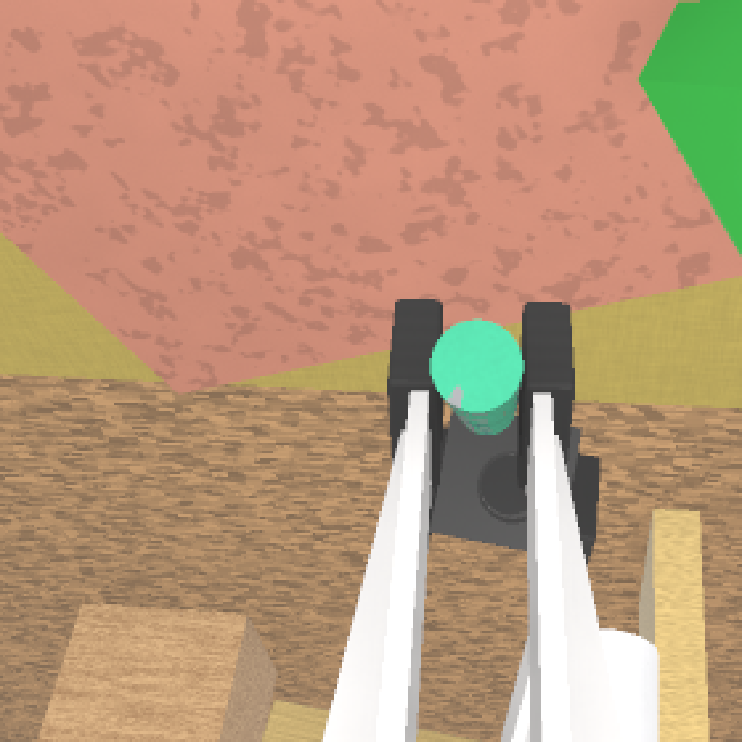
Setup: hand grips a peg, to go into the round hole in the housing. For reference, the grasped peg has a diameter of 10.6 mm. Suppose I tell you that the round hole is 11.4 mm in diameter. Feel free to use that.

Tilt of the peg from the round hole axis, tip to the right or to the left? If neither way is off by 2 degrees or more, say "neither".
neither

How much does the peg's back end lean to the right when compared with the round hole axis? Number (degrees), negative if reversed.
-1
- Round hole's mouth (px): (512, 486)
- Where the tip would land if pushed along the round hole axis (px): (487, 406)
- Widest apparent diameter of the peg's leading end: 59 px
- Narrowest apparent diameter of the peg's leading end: 58 px
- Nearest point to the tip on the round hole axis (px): (513, 487)
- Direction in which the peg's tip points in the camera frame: [0.04, 0.15, 0.99]
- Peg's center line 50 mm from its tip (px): (481, 382)
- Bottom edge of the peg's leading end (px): (487, 435)
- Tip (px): (487, 405)

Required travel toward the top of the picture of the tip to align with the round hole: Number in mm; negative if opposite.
-14.5
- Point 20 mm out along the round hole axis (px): (516, 489)
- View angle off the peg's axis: 4 degrees
